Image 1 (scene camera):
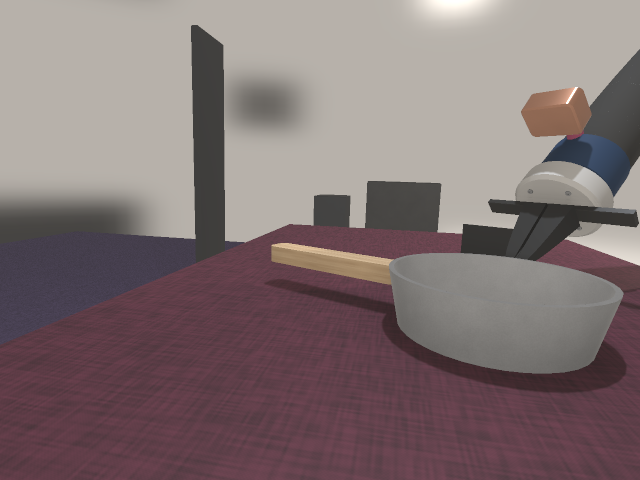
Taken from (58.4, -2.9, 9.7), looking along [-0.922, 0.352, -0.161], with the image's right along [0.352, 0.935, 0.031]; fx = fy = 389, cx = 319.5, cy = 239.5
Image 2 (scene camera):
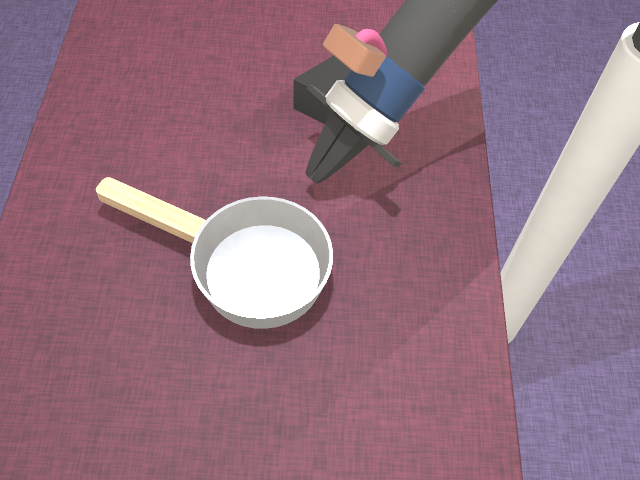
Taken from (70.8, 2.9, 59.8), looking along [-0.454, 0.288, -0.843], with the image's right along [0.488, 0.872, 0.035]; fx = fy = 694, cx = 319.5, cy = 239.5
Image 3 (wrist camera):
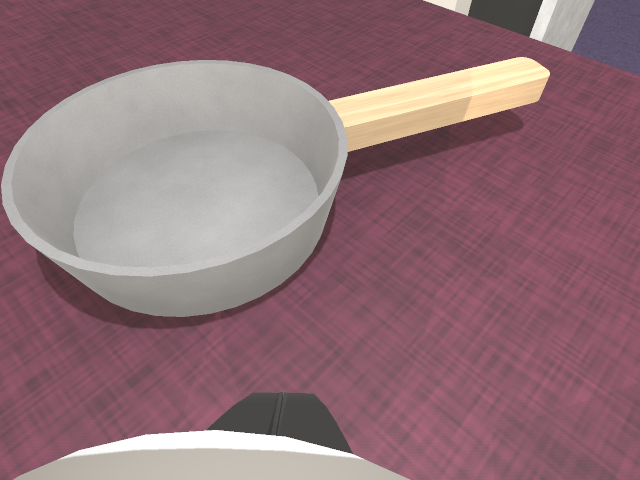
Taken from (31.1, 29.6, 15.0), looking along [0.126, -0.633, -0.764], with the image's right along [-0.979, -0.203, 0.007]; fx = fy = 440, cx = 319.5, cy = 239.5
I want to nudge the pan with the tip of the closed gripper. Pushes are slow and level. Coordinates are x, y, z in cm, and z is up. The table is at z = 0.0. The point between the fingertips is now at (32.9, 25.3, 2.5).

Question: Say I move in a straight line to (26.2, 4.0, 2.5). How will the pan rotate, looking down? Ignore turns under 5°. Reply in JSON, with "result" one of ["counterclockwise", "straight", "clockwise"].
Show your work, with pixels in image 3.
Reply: The push goes from (283, 400) to (493, 60).
In image 3, it goes mostly up.
The center of mass is at (217, 181). Projected to the push's height, it's at (213, 161).
The push's line passes right of the center of mass.
Pushing up, right of the center of mass, turns it counterclockwise.
Answer: {"result": "counterclockwise"}
